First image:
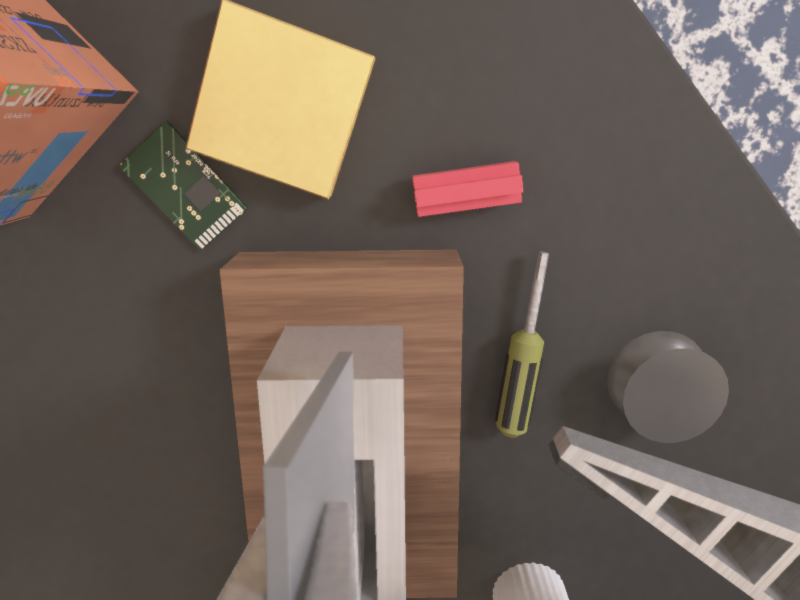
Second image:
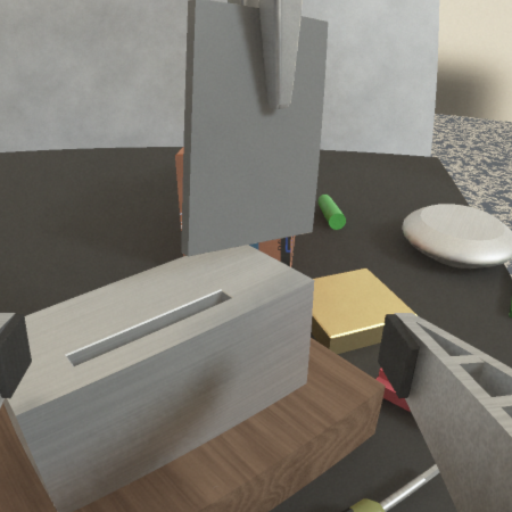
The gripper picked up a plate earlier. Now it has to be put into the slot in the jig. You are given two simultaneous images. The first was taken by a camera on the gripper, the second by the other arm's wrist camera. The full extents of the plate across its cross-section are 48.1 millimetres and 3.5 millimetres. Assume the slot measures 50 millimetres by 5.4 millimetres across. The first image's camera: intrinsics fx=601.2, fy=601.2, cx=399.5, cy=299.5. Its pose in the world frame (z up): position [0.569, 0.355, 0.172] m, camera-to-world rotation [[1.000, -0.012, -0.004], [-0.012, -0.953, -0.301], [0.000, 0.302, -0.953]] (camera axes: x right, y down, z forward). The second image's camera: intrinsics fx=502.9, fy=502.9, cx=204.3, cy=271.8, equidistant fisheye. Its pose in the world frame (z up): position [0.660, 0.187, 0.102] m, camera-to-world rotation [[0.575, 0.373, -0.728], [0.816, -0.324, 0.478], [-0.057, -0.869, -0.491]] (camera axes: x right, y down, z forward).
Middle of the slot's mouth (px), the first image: (366, 534)
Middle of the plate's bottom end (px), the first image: (347, 442)
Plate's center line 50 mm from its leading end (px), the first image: (305, 553)
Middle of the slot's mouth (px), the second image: (153, 325)
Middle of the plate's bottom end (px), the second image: (252, 241)
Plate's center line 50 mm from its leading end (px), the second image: (262, 72)
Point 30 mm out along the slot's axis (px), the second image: (140, 223)
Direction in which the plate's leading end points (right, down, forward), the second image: [-0.03, 0.93, 0.37]
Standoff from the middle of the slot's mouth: 11.6 mm
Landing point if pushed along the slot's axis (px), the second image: (253, 275)
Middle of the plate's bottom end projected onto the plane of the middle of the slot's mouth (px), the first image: (350, 420)
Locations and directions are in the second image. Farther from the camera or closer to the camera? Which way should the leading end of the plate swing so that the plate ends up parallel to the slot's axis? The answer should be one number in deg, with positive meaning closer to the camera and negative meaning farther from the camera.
-7
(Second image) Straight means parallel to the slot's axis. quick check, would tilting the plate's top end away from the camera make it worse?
yes
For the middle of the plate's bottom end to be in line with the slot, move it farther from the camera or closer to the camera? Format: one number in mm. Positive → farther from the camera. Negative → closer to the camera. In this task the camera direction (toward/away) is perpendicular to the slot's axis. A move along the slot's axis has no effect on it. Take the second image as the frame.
-23.5
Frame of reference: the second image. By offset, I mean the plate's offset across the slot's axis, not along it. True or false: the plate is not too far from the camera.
False
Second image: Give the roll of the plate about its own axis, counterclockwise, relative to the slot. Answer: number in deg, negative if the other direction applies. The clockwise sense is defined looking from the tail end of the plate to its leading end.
-1
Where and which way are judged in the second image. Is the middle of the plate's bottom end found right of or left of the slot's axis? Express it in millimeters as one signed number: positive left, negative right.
-29.7
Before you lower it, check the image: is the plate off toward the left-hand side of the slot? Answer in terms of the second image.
No
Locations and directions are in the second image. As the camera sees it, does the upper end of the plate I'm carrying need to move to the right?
No
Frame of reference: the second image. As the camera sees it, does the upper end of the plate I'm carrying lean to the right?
Yes
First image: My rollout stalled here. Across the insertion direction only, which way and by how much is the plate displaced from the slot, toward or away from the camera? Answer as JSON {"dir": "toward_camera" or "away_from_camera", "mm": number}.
{"dir": "toward_camera", "mm": 37.0}
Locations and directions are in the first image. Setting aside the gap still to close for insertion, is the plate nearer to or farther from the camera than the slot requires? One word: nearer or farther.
nearer
